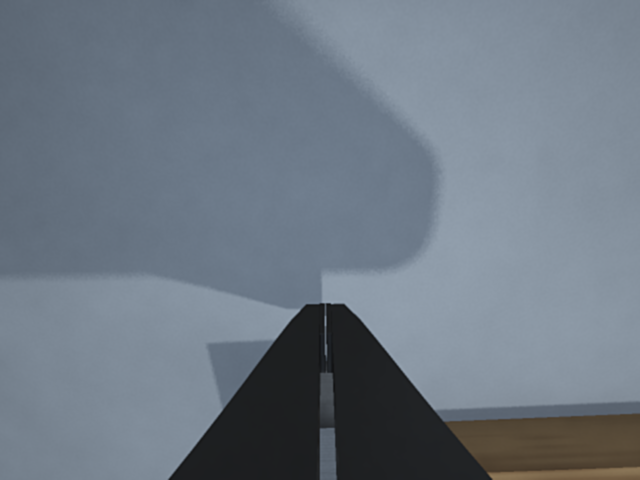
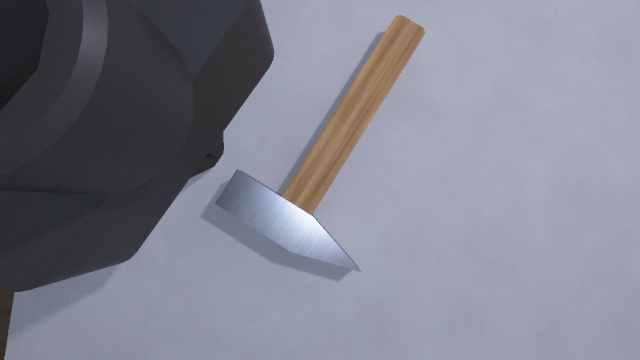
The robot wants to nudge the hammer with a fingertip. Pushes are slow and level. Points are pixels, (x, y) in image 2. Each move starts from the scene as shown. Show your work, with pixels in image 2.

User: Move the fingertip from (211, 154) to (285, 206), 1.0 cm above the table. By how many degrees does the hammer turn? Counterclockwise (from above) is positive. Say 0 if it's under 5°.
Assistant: Center of mass: (288, 210)
Looking along the push, its line passes 0.1 cm left of the center of mass.
That leaves almost no lever to turn it.
Answer: 0

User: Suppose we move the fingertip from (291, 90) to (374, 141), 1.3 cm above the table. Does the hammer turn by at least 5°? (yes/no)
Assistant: Center of mass: (288, 210)
Looking along the push, its line passes 7.1 cm left of the center of mass.
Pushing on the left turns it clockwise.
Answer: yes
